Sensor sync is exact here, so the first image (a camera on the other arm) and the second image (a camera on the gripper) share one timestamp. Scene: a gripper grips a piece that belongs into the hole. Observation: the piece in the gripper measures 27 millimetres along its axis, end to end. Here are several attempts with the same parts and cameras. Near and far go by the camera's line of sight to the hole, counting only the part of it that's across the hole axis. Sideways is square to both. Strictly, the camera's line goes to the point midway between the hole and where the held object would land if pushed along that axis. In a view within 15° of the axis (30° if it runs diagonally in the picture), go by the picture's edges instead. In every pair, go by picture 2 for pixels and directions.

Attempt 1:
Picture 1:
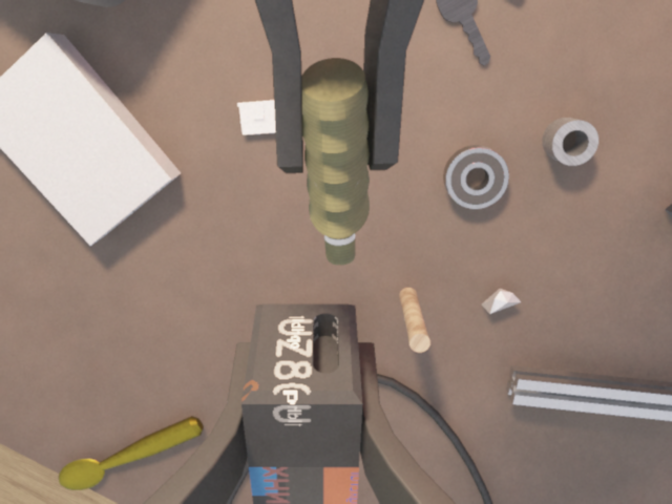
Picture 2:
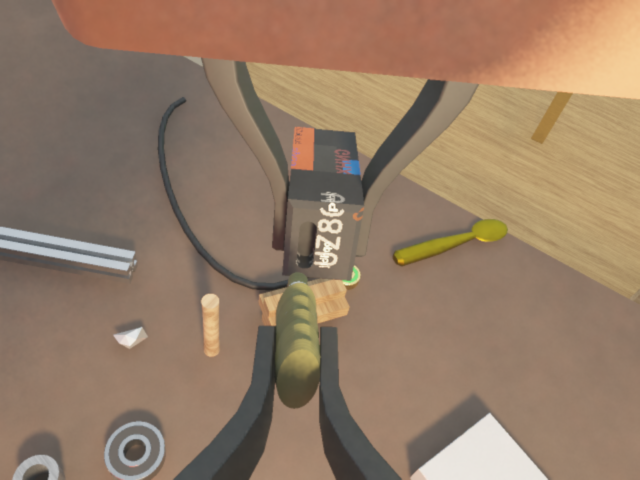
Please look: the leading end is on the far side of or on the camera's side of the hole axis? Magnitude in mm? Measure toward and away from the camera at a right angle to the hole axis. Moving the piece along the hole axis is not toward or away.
Camera's side, 3 mm
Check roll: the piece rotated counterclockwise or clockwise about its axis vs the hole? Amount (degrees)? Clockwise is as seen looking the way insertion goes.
Clockwise, 1.5°
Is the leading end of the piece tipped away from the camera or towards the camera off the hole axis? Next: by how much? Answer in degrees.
Away, 0.8°
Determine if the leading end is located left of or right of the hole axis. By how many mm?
Left, 2 mm

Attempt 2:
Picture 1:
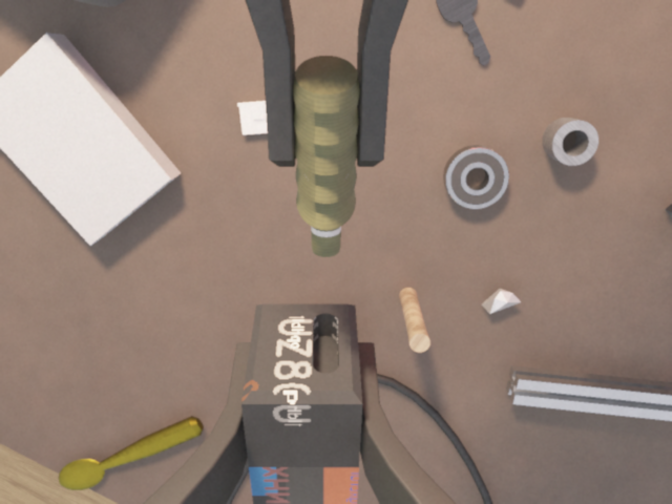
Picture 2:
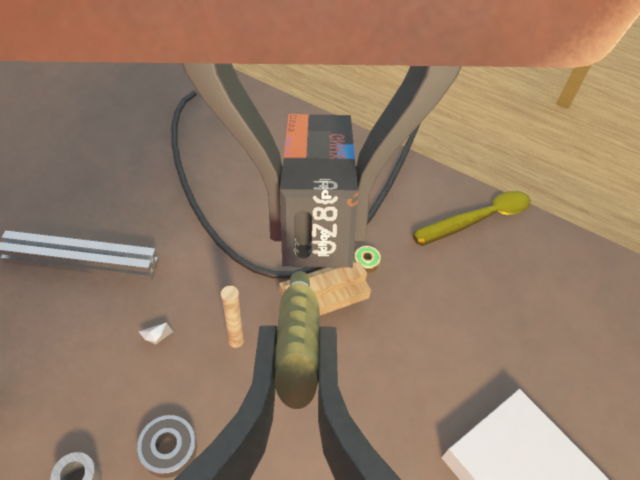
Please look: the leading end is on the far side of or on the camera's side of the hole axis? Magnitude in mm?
0 mm
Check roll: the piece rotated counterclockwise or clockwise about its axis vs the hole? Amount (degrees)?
0.0°
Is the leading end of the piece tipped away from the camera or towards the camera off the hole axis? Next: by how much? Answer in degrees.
0.0°
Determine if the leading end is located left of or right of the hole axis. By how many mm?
0 mm

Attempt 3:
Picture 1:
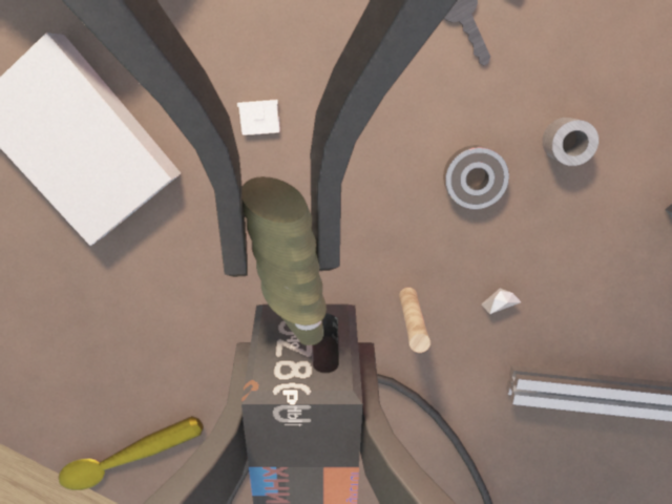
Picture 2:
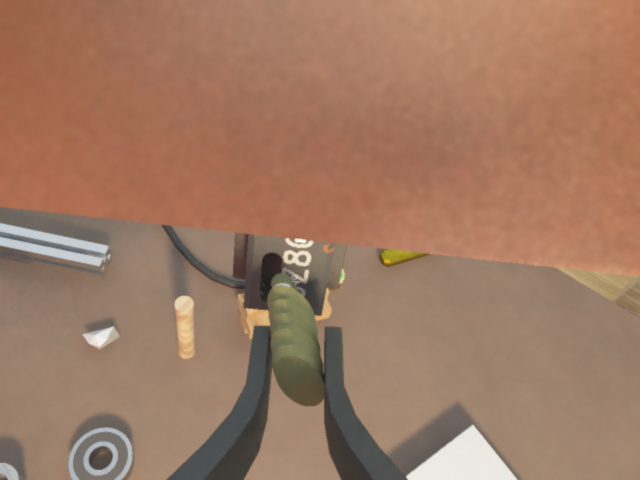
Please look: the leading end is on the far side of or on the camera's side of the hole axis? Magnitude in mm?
Far side, 1 mm
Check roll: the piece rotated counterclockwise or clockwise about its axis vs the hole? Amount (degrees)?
Counterclockwise, 27.8°
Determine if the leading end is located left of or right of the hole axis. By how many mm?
Right, 5 mm

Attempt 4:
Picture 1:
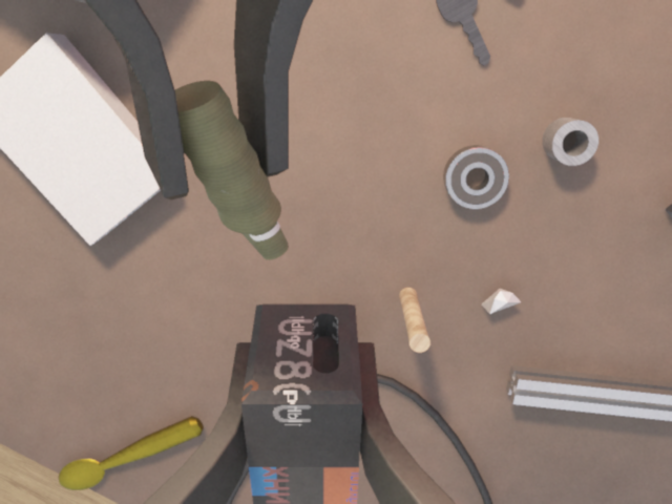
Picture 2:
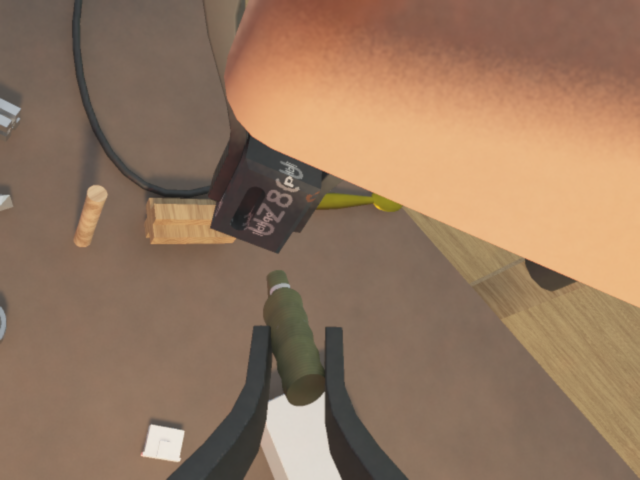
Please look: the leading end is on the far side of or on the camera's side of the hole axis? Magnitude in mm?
Far side, 3 mm
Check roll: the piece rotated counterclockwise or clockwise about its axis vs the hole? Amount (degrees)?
Counterclockwise, 26.5°
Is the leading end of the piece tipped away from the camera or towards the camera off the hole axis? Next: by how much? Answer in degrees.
Towards, 7.9°
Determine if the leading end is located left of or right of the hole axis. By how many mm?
Right, 10 mm

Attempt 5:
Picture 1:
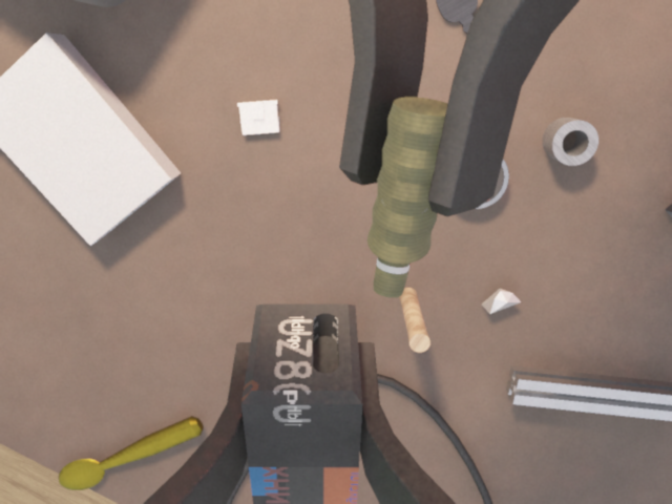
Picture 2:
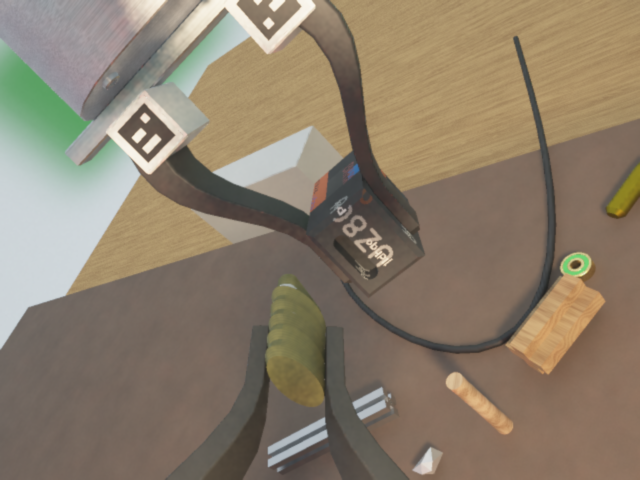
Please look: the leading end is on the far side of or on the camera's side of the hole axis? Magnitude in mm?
Far side, 1 mm
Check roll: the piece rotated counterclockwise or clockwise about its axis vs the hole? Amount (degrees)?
Clockwise, 13.8°
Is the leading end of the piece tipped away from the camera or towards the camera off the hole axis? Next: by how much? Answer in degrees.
Towards, 13.5°
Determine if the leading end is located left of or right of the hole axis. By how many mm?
Left, 14 mm

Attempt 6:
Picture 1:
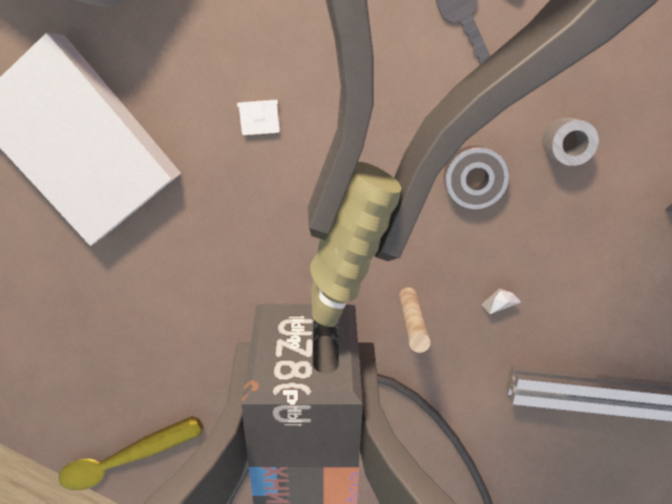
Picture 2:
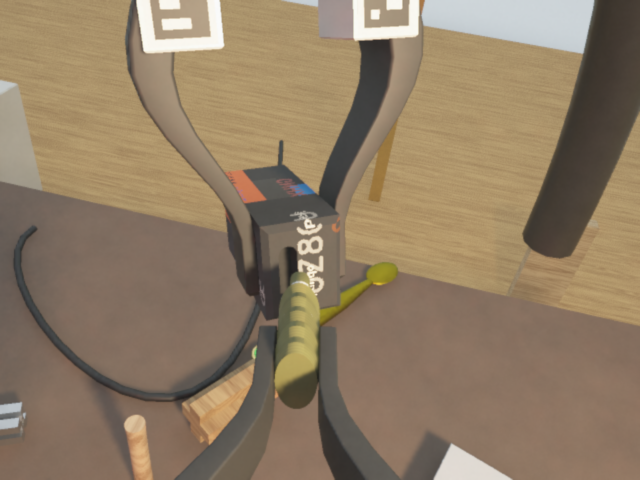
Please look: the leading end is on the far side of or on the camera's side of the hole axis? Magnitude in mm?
Far side, 2 mm
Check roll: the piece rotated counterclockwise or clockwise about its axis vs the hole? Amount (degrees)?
0.0°
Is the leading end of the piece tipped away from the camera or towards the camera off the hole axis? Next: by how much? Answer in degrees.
Towards, 2.0°
